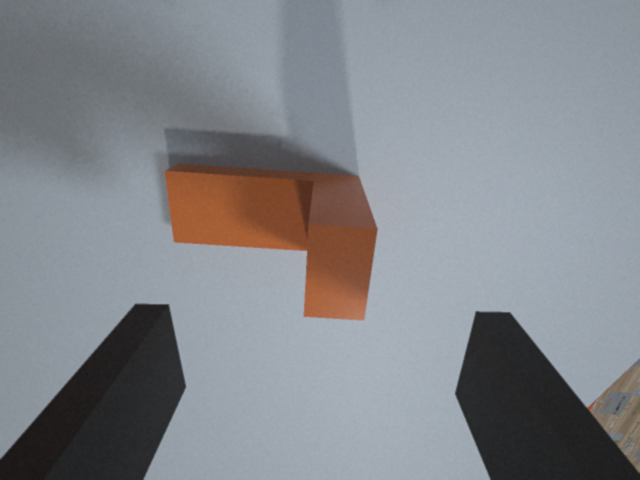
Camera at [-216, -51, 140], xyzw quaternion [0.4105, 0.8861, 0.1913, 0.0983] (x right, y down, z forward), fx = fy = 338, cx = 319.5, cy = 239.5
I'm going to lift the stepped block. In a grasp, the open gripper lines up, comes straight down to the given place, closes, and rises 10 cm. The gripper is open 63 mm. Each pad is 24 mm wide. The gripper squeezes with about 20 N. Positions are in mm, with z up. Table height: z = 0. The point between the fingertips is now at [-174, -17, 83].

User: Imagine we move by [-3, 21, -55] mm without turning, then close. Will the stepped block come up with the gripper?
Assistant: Yes.

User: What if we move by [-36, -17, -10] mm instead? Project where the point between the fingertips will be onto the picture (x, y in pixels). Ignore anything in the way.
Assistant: [371, 168]

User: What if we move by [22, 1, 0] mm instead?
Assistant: [265, 404]

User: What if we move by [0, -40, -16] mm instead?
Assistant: [191, 214]

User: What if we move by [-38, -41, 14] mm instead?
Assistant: [262, 62]
